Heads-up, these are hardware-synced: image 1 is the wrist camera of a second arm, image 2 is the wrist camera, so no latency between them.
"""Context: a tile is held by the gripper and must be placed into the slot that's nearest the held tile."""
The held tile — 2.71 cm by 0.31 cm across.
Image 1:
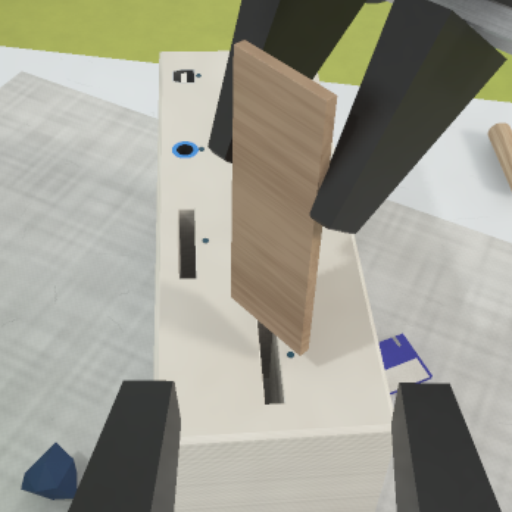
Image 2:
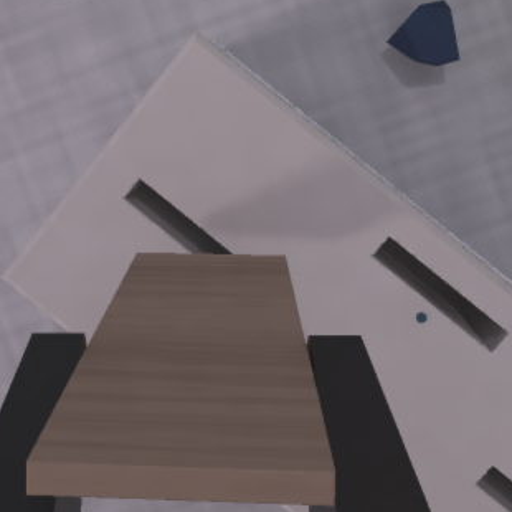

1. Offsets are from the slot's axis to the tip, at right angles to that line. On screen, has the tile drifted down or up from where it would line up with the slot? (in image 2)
Down
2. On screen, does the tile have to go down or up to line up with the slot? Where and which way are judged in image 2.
Up
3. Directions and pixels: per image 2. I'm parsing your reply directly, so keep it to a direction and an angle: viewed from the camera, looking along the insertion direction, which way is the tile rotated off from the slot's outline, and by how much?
counterclockwise 38°
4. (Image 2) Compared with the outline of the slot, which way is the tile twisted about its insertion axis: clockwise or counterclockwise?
It's twisted counterclockwise.
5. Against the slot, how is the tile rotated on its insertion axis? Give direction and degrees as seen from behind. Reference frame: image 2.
Anticlockwise 38°
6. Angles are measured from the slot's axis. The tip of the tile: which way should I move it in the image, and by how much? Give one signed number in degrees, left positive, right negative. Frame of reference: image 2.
-2°
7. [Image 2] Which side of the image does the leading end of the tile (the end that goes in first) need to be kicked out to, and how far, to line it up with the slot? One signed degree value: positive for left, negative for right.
-2°
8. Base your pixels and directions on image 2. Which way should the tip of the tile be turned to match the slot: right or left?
Right
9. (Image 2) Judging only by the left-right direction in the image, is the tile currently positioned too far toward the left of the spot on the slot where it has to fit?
No
